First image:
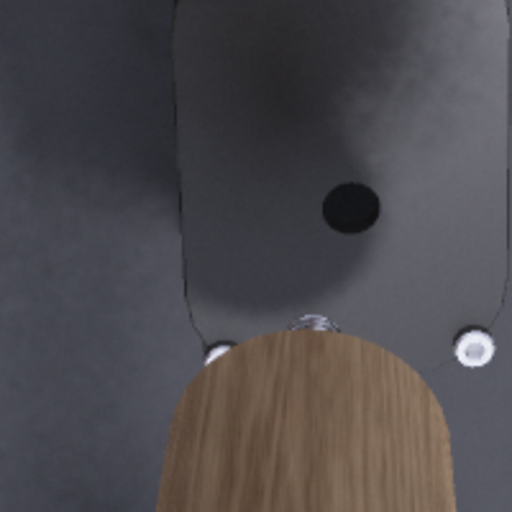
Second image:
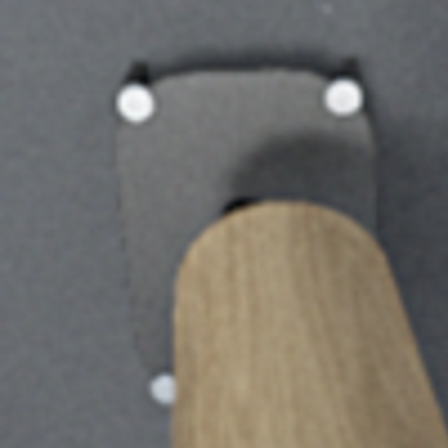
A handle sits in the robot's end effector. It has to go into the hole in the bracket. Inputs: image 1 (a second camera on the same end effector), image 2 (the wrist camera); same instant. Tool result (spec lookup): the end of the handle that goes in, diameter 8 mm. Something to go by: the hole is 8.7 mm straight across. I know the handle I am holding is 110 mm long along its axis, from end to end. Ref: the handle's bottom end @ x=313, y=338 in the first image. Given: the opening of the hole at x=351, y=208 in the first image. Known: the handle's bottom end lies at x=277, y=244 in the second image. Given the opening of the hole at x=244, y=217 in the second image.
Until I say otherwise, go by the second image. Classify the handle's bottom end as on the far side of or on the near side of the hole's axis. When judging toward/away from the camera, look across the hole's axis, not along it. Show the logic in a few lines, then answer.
The second image: tip at x=277, y=244, hole at x=244, y=217
The first image: tip at x=313, y=338, hole at x=351, y=208
Let g be the gap along the axis, d the offset away from the second image's camera, and s the offset to the right in the second image
s ≈ 6.2 mm
In the second image it looks 4.1 mm out along the axis: 0.42 g + 0.9 d - 0.03 s = 4.1
In the first image it looks 15.4 mm out along the axis: 0.56 g - 0.81 d - 0.19 s = 15.4
Solving: g = 21.8 mm, d = -5.4 mm
Answer: Near side
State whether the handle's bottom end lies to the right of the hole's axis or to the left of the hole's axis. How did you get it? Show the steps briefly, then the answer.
Tip at x=277, y=244, hole at x=244, y=217
Gap along the axis ≈ 21.8 mm
Pushed straight in, it lands at x=279, y=194
Its miss has a component of 33.2 px right
Scale that way ≈ 5.32 px/mm
Offset = 33.2 / 5.32 = 6.2 mm
Answer: Right
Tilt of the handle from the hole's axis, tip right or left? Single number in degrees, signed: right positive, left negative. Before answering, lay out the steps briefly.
Tip at x=277, y=244
50 mm back along its center line: x=300, y=400
If it were straight, that would be at x=270, y=402
The difference has a component of 29.7 px right
At about 7.7 px/mm, that's 29.7 / 7.7 = 3.9 mm
Its rear end leans asin(3.9 / 50) = 4° that way, so its tip points left
Answer: -4
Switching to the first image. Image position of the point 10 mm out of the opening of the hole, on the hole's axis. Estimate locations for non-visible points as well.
x=357, y=250
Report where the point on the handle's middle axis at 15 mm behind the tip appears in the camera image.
x=310, y=423
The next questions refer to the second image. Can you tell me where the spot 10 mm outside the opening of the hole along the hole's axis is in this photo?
x=241, y=239
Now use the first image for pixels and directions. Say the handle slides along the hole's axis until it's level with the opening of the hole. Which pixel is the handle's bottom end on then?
x=305, y=238
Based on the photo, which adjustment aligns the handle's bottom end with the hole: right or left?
Right
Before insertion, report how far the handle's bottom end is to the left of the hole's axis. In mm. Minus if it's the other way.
7.2
